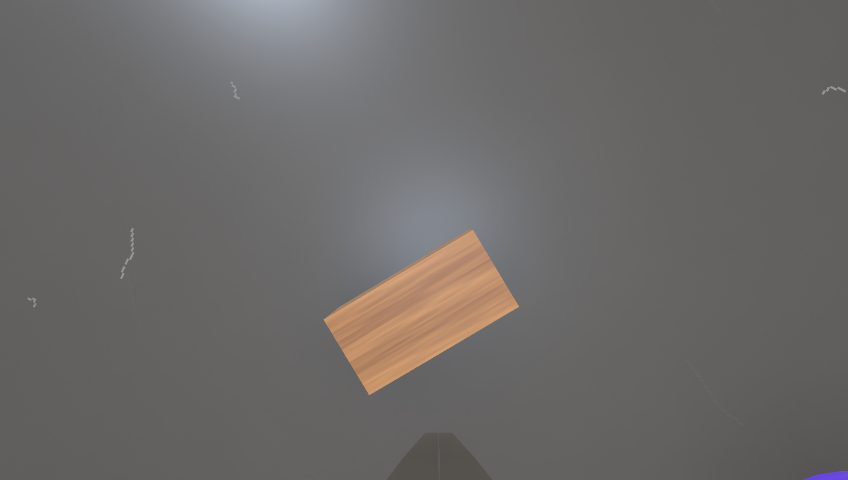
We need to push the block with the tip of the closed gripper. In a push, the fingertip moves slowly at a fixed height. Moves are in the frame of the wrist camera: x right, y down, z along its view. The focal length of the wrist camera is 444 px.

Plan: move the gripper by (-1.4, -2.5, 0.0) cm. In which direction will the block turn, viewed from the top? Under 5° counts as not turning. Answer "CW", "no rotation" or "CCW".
CW
